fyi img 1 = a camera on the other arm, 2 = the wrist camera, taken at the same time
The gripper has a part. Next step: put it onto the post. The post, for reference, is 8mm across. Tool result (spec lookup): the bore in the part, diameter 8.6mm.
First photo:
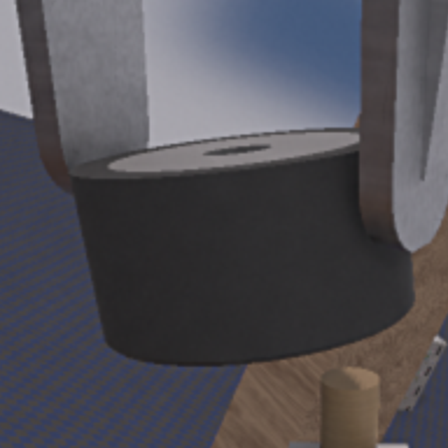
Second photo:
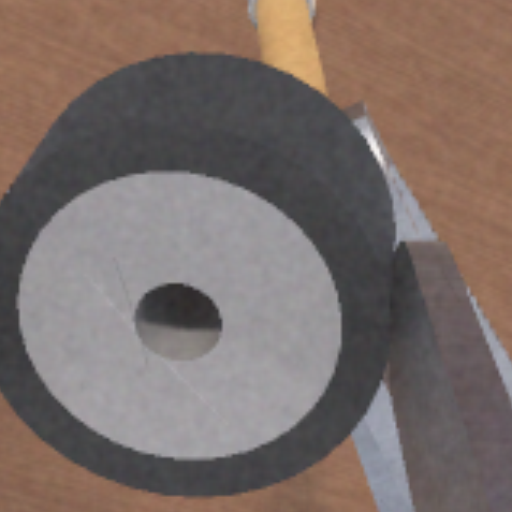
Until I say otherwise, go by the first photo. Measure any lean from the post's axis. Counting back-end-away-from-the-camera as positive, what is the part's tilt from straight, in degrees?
4.6 degrees
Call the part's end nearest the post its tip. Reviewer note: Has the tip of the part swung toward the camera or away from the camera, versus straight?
The tip has swung 4.6° toward the camera.
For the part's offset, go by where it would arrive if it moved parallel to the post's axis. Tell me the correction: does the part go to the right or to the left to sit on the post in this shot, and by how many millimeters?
To the right, 12 millimeters
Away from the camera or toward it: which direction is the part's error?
Away from the camera.
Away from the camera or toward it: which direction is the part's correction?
Toward the camera.
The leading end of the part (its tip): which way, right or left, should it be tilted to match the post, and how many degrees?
Left, 7.0°
